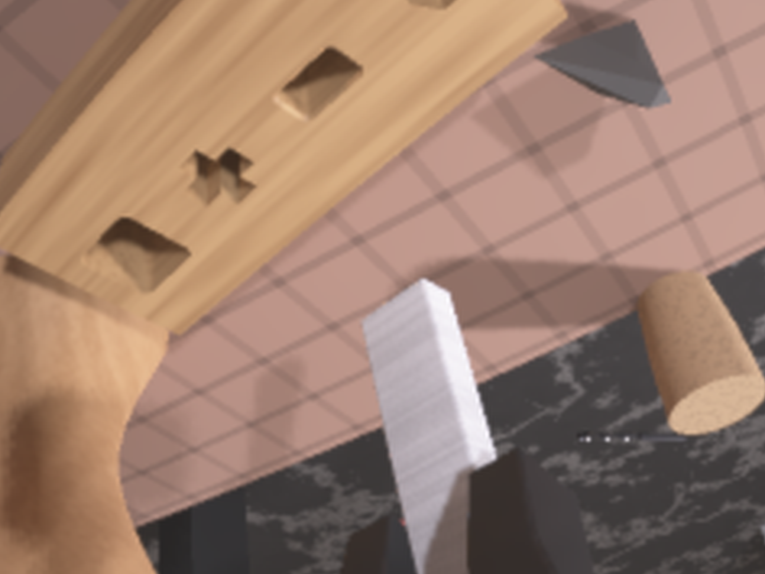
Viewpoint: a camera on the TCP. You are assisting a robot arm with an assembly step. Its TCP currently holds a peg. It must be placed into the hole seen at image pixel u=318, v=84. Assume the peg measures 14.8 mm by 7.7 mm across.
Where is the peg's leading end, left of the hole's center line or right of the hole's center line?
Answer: right
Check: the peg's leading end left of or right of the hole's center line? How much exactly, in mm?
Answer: right, 9.9 mm
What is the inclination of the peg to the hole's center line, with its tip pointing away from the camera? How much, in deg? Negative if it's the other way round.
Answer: -4
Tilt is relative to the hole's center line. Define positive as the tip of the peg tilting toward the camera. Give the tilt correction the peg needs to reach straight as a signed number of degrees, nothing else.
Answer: -4
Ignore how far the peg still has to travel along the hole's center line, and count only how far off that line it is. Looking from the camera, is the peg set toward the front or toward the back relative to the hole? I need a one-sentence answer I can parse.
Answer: It is set toward the back.
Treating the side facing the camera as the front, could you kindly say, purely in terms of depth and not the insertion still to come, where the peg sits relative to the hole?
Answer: Behind it
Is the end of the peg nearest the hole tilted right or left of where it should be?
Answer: left
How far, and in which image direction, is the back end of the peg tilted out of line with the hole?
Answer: 3° to the right
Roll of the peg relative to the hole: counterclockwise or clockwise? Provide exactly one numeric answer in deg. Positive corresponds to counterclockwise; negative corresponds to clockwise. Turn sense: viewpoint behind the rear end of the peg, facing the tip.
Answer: -2
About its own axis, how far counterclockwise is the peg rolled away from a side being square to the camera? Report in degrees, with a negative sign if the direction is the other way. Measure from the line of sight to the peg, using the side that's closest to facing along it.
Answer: 34
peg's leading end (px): (403, 305)
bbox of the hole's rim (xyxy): [274, 47, 362, 120]
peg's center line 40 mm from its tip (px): (457, 515)
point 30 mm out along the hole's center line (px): (328, 189)
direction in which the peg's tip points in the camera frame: [-0.23, -0.74, 0.63]
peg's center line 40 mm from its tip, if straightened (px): (442, 511)
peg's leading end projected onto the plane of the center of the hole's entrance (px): (375, 141)
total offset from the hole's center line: 19.4 mm
